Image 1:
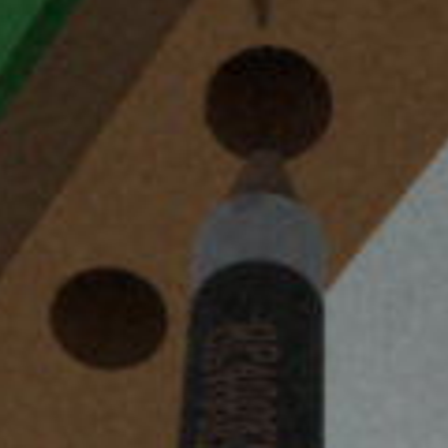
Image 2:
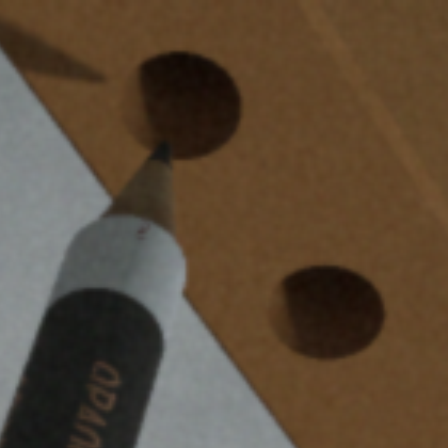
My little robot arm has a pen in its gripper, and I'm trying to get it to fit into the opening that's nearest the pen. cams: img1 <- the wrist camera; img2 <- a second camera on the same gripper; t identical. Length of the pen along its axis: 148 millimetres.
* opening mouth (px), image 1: (267, 105)
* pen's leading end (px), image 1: (265, 139)
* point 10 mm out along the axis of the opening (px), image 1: (264, 161)
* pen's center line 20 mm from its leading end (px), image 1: (259, 261)
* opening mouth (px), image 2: (180, 106)
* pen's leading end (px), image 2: (164, 146)
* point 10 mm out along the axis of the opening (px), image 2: (159, 168)
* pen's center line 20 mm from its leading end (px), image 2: (121, 278)
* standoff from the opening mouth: 6.7 mm
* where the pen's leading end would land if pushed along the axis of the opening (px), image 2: (178, 105)
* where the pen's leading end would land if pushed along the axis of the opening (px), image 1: (267, 103)

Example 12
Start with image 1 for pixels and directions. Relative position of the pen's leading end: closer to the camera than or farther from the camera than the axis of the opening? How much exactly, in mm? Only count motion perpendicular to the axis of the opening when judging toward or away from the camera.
0.2 mm closer

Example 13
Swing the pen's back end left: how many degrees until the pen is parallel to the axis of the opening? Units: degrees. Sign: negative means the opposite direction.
0
